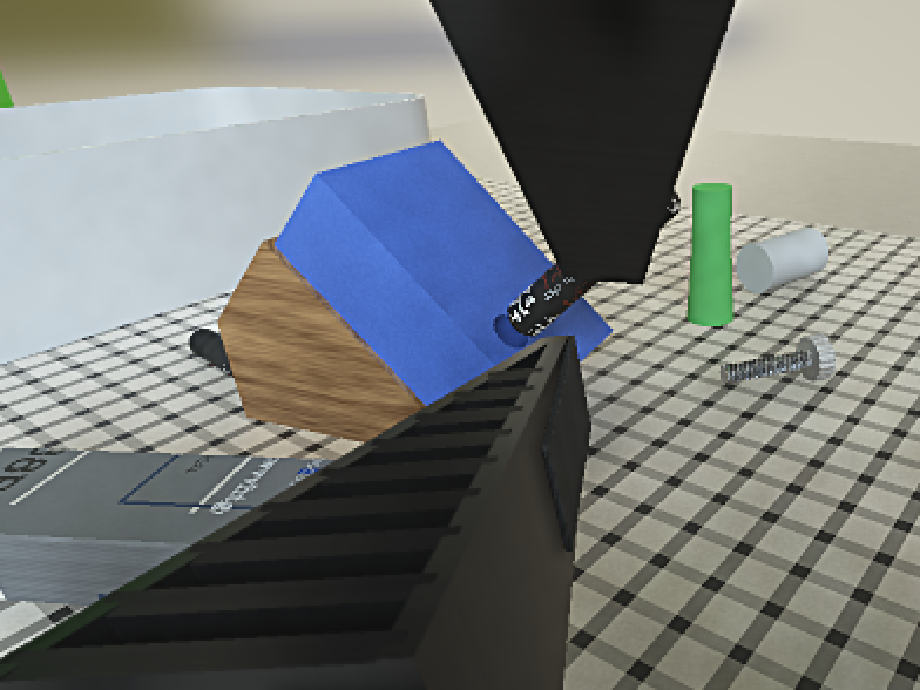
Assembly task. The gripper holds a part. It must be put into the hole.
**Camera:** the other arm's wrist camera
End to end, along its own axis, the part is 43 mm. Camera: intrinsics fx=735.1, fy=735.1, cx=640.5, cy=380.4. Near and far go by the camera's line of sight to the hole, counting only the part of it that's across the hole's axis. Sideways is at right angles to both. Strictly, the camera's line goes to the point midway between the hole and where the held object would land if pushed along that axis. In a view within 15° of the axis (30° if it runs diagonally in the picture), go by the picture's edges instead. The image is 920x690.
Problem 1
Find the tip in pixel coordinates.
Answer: x=519, y=323

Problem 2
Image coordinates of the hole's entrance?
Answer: x=510, y=331

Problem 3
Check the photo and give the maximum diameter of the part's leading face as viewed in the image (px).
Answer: 29 px

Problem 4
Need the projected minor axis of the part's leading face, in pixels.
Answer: 15 px

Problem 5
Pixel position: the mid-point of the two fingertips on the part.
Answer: x=609, y=255

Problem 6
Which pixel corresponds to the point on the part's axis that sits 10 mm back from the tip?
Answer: x=550, y=295

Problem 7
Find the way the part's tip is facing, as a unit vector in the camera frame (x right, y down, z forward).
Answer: [-0.71, 0.52, 0.47]

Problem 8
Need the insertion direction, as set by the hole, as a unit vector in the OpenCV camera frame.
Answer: [-0.64, 0.52, 0.56]

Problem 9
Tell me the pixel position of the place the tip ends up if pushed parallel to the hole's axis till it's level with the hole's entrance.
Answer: x=508, y=334

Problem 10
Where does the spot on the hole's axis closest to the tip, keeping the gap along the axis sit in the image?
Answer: x=521, y=320

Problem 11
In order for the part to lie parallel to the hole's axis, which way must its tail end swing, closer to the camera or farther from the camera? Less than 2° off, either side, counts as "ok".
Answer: closer

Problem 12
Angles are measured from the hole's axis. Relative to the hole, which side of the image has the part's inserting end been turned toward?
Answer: Left
